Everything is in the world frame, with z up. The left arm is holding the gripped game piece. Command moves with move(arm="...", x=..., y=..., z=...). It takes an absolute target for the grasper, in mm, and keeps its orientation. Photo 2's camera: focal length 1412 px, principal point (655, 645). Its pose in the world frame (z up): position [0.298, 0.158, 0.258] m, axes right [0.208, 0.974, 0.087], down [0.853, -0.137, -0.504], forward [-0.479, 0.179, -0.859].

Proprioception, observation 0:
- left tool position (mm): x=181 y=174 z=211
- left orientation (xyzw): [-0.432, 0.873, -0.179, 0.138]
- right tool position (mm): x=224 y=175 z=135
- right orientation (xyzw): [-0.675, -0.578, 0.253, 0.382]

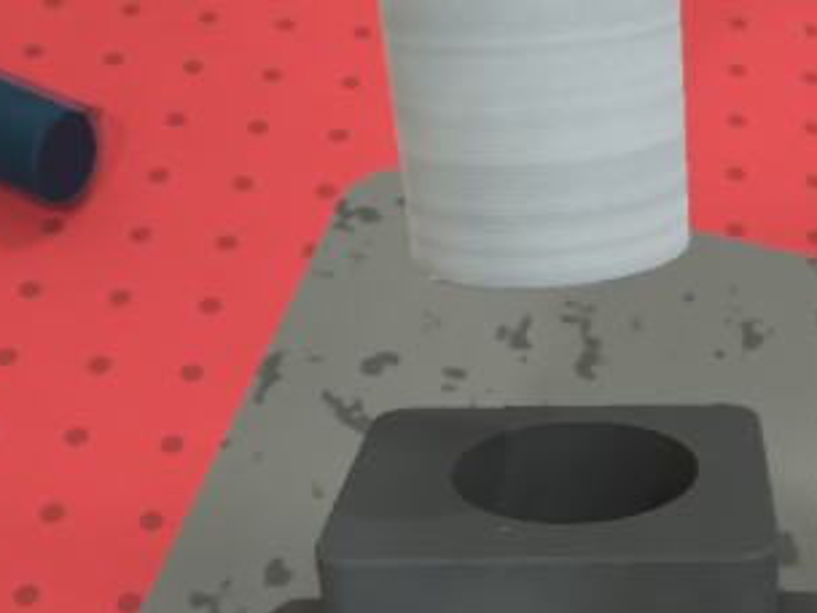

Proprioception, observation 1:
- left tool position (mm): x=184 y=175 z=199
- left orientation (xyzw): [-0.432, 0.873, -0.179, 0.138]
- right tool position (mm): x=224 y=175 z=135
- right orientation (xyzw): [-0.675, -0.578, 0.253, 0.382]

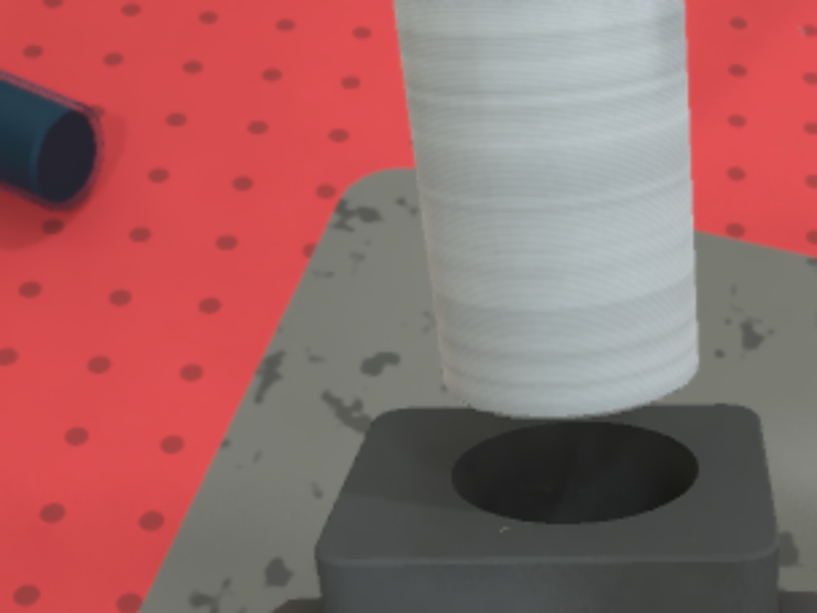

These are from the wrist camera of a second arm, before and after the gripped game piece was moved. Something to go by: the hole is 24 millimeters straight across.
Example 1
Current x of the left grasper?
184 mm
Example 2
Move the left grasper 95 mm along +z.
move(arm="left", x=184, y=175, z=294)
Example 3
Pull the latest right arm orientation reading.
[-0.675, -0.578, 0.253, 0.382]
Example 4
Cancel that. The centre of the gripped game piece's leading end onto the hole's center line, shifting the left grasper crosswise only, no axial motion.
move(arm="left", x=184, y=175, z=199)
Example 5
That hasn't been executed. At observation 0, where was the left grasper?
x=181 y=174 z=211
